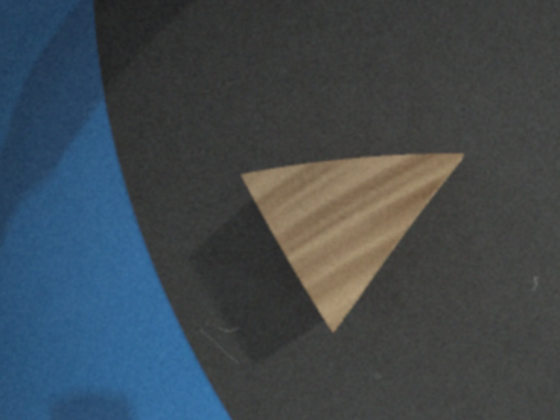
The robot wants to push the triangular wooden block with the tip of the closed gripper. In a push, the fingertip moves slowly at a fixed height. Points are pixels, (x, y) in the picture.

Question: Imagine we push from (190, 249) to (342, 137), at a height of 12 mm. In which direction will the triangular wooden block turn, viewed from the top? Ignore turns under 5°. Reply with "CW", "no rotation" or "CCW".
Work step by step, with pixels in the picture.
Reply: In the picture, it goes mostly right.
The center of mass is at (352, 214).
The push's line passes above the center of mass.
Pushing right, above the center of mass, turns it clockwise.
Answer: CW
